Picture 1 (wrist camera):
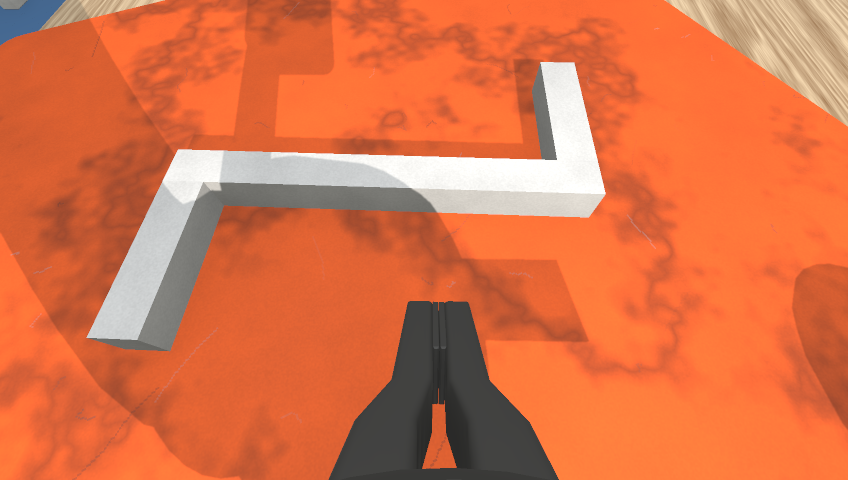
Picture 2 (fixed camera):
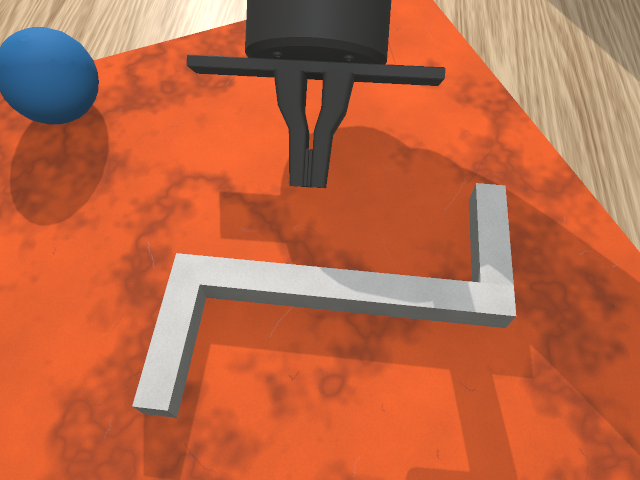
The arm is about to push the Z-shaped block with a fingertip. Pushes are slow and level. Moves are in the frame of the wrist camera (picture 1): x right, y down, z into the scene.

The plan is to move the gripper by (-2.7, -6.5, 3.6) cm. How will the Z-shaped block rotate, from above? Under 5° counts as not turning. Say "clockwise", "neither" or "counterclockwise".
neither
